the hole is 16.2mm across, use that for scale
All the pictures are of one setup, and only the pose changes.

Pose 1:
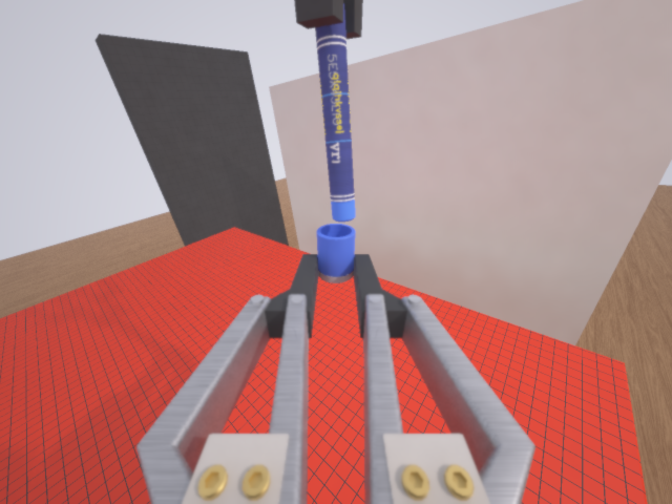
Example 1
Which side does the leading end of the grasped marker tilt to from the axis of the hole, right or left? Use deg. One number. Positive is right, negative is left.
5

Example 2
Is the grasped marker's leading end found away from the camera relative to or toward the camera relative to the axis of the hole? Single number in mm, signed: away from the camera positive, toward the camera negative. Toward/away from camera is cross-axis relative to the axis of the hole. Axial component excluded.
-2.8

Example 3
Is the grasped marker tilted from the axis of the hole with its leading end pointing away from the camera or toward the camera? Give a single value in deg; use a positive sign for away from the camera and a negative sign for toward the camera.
-6

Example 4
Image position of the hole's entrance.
[336, 230]

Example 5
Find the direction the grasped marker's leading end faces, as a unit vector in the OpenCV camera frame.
[0.08, 0.92, 0.39]

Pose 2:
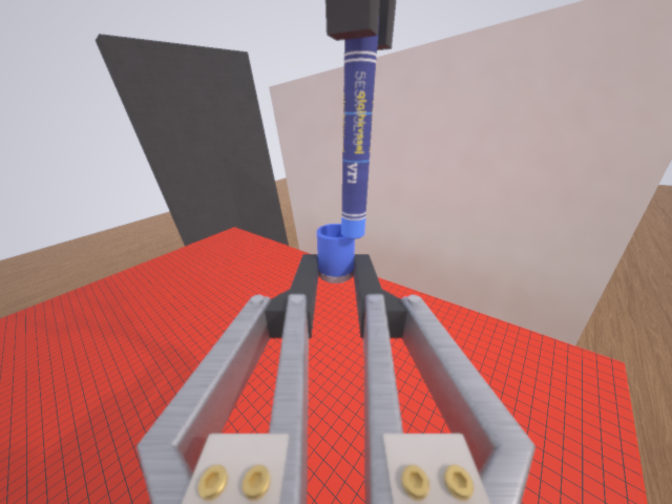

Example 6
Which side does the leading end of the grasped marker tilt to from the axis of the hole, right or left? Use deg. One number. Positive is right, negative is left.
0

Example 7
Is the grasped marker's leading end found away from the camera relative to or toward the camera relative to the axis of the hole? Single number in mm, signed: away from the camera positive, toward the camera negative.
-6.7

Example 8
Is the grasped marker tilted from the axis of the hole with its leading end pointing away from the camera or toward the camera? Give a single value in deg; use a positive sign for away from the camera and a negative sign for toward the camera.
0

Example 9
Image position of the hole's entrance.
[336, 230]

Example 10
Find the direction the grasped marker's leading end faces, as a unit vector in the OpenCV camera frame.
[0.00, 0.88, 0.48]

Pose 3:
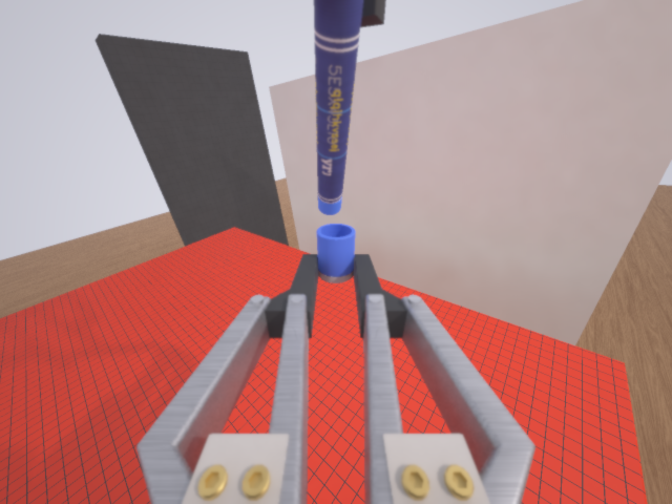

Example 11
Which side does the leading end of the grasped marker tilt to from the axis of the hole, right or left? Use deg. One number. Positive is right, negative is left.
-2

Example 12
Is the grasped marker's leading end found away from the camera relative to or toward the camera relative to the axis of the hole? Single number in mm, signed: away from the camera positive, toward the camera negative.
1.4

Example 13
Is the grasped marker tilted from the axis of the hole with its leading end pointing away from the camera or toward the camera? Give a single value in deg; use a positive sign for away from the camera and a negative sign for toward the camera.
33

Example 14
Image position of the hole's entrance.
[336, 230]

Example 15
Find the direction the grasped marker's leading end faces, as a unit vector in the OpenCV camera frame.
[-0.05, 0.48, 0.88]

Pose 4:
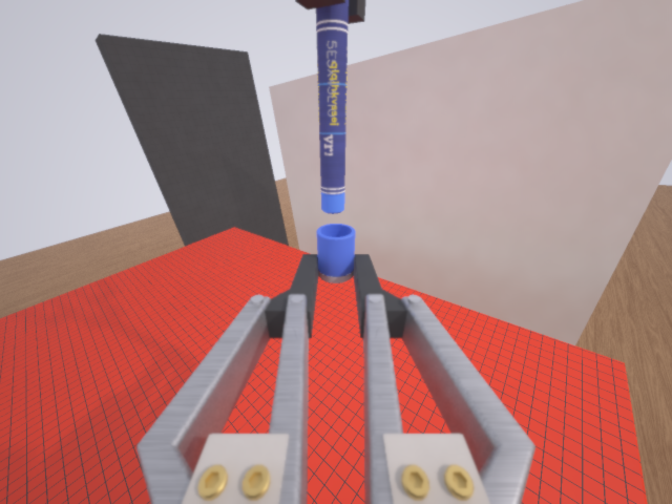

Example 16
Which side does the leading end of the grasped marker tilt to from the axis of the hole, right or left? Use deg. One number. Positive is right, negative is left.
0

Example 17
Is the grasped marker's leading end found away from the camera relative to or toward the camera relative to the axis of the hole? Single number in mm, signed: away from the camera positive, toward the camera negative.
0.6

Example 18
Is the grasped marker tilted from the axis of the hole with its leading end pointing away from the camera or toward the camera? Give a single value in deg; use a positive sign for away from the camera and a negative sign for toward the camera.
0

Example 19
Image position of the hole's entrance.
[336, 230]

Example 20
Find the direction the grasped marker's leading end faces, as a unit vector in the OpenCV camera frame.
[0.00, 0.87, 0.49]

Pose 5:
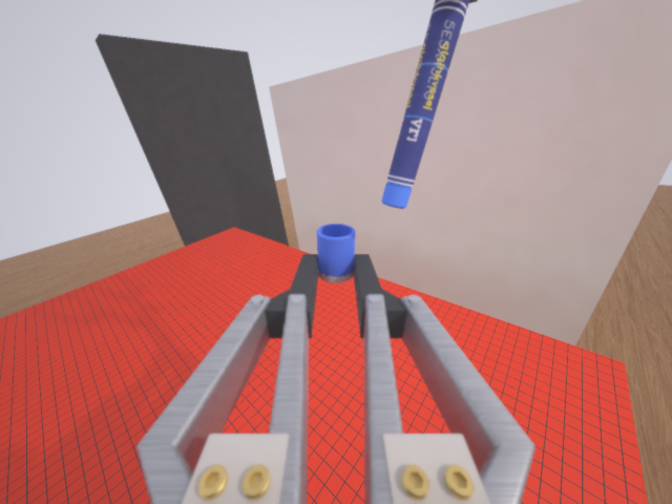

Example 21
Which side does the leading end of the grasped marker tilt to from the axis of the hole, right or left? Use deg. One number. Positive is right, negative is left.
-11

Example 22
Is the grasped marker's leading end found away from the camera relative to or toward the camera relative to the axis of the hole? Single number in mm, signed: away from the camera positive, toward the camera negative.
-7.2

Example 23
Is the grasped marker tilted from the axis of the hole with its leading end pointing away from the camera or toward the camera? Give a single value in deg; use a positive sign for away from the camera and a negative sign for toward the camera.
-9

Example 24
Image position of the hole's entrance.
[336, 230]

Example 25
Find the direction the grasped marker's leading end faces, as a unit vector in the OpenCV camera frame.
[-0.20, 0.92, 0.35]
